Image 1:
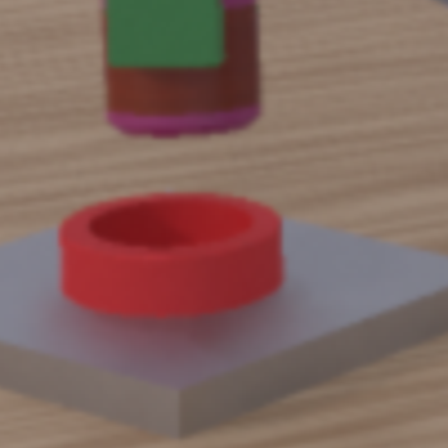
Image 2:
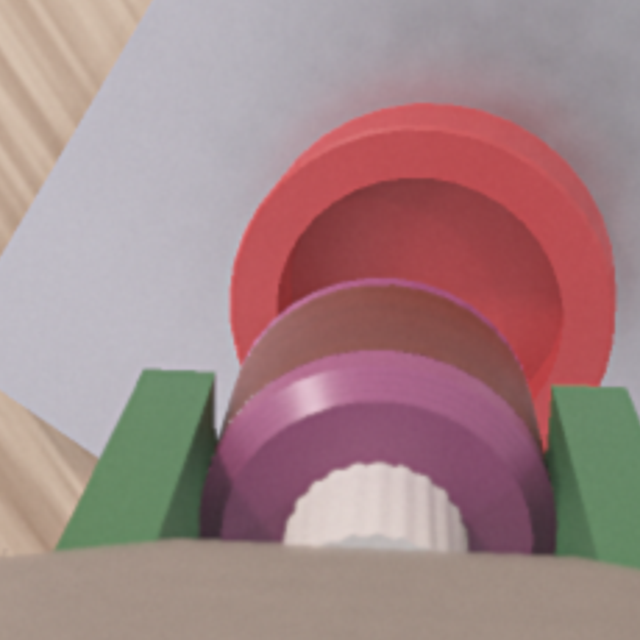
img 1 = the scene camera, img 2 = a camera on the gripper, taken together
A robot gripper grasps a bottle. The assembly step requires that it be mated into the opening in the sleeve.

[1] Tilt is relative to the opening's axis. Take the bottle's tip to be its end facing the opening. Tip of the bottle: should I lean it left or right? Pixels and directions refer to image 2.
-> Right.
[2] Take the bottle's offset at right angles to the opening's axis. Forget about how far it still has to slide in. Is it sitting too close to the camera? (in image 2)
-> No
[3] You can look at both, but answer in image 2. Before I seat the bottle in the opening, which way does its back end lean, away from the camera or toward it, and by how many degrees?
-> Toward the camera, by 4.0 degrees.
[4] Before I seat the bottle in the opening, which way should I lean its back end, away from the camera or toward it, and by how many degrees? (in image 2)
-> Away from the camera, by 4.0 degrees.
